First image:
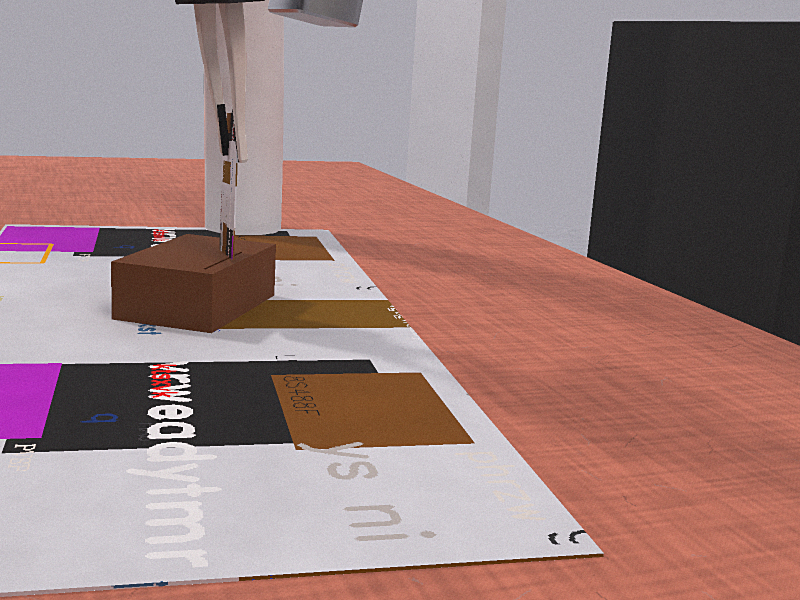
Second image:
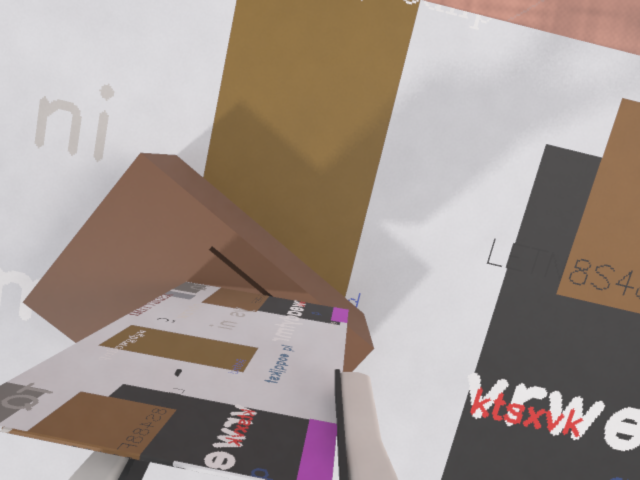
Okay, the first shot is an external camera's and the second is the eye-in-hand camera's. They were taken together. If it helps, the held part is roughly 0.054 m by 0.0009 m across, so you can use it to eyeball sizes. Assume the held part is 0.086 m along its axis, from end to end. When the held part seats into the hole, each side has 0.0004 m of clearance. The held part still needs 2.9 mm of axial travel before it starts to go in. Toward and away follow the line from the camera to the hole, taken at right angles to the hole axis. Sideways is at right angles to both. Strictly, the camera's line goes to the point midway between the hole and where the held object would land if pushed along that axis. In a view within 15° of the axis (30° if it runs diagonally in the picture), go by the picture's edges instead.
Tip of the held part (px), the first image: (226, 254)
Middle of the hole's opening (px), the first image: (223, 260)
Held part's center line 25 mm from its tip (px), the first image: (227, 214)
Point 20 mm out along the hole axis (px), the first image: (224, 228)
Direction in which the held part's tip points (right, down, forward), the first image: [-0.06, 0.99, 0.15]
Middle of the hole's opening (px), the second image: (274, 301)
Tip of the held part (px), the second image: (266, 296)
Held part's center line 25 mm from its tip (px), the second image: (246, 319)
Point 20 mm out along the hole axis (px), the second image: (267, 322)
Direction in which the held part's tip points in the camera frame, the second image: [0.09, -0.12, 0.99]
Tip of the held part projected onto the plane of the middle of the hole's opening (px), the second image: (267, 294)
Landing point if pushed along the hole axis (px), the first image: (226, 259)
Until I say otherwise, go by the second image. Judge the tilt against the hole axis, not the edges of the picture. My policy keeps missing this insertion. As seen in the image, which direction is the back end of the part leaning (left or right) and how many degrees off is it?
Left, 6 degrees
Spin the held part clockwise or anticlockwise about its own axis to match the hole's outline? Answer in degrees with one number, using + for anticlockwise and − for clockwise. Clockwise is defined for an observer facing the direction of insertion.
-33
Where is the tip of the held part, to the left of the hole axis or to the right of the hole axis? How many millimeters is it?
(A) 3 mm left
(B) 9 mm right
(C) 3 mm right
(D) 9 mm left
A
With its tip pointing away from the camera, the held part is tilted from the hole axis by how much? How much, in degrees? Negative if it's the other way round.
1
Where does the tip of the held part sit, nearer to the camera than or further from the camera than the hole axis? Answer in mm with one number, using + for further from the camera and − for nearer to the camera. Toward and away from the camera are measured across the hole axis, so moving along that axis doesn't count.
-1
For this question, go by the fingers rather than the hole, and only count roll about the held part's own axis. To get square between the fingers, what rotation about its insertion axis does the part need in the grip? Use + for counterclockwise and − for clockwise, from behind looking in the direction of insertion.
9°
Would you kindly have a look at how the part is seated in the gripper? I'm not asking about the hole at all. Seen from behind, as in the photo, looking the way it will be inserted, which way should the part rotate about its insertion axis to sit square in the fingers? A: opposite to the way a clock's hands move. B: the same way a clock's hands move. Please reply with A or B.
A
